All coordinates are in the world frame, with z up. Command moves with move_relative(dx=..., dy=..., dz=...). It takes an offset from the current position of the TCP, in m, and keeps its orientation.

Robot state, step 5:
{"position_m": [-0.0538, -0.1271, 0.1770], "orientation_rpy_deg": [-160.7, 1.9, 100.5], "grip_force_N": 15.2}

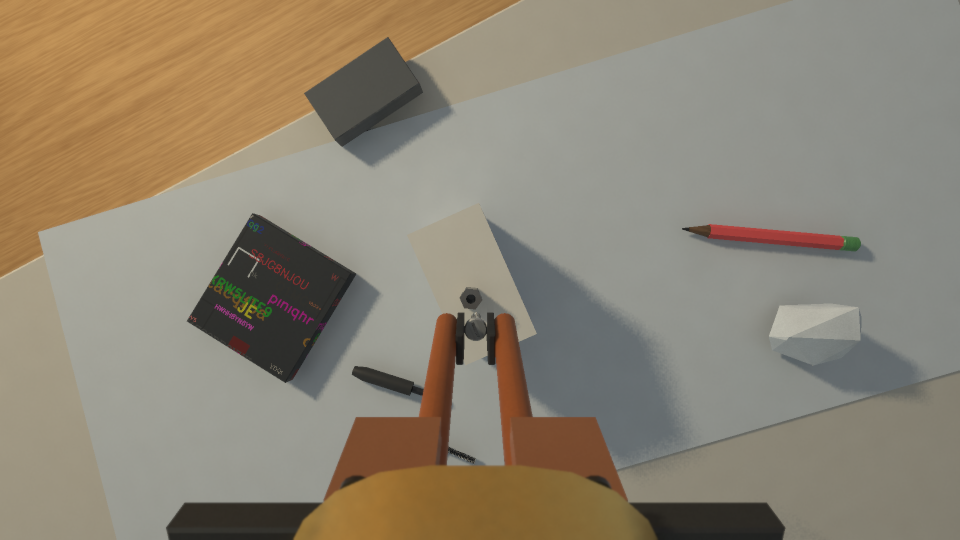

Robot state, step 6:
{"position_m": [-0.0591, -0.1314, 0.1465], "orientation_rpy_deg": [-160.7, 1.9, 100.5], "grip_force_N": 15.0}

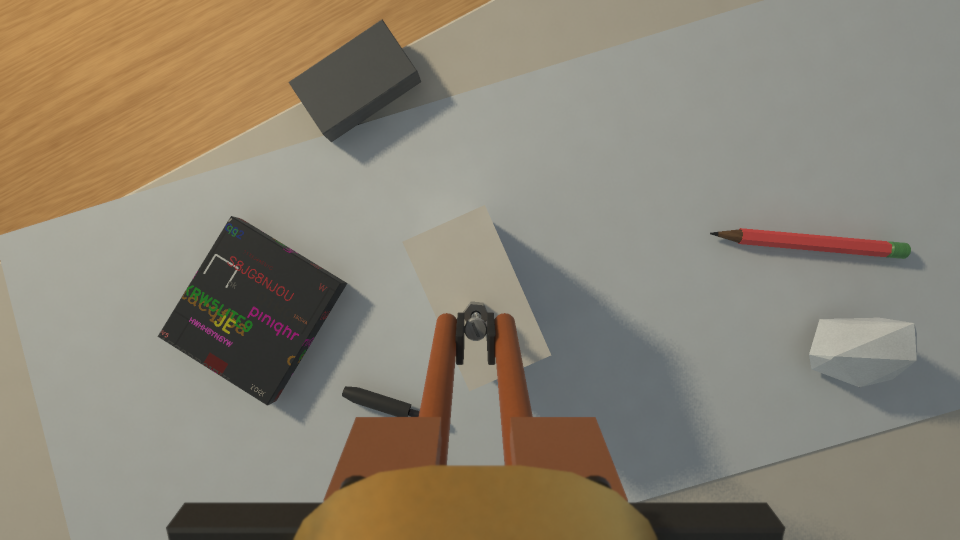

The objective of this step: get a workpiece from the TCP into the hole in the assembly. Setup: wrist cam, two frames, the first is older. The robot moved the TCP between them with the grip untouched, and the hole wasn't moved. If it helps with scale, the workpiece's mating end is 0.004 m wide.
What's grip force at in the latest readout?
15.0 N
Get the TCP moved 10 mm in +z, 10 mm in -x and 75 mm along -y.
move_relative(dx=-0.0100, dy=-0.0750, dz=0.0100)
